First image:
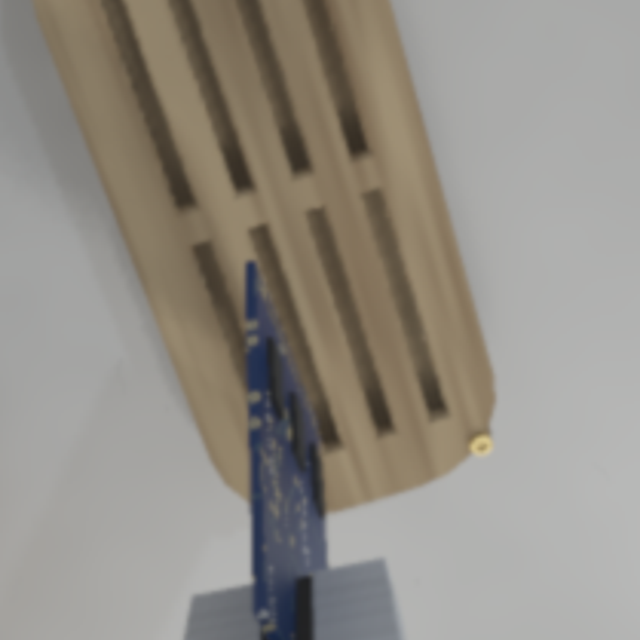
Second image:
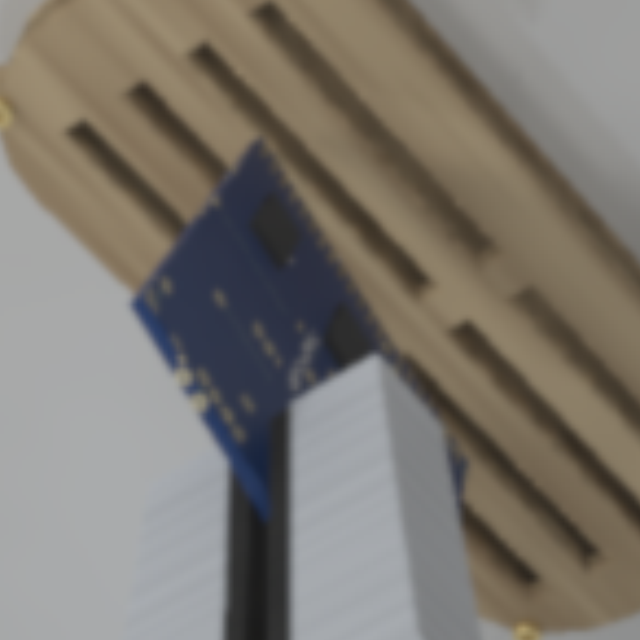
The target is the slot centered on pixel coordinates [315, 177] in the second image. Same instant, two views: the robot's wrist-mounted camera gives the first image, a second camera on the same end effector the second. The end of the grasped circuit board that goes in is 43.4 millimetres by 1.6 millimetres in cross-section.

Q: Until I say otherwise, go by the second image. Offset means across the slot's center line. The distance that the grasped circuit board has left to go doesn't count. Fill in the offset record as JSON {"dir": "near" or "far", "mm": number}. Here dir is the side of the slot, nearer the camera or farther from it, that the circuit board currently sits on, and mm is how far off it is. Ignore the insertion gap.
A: {"dir": "far", "mm": 5.6}
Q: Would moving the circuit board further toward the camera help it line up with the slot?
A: Yes
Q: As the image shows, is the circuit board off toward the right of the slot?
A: Yes
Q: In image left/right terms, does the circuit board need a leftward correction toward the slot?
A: Yes
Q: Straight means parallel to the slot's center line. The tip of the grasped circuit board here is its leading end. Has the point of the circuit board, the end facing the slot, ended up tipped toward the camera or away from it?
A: Away from it
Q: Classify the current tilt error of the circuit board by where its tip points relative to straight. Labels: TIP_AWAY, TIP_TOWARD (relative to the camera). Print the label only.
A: TIP_AWAY
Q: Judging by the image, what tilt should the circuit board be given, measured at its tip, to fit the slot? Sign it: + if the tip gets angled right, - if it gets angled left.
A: -8°
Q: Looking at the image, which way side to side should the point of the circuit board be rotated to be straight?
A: Left
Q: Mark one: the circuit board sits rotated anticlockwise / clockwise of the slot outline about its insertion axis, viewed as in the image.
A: clockwise
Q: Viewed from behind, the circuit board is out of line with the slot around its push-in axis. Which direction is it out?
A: Clockwise
